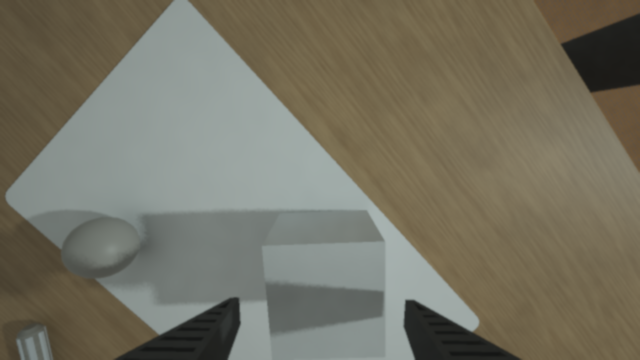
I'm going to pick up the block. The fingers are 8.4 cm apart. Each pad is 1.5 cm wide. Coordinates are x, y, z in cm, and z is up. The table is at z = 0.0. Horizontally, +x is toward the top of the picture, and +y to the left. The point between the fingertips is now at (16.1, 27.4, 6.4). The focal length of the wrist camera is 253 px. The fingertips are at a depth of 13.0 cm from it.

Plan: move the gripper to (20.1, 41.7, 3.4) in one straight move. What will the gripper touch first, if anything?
The block

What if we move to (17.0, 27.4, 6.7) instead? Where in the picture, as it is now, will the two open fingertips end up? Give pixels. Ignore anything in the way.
(237, 297) and (407, 299)

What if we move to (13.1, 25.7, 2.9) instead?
(284, 315) and (410, 317)

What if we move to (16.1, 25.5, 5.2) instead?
(280, 295) and (432, 297)
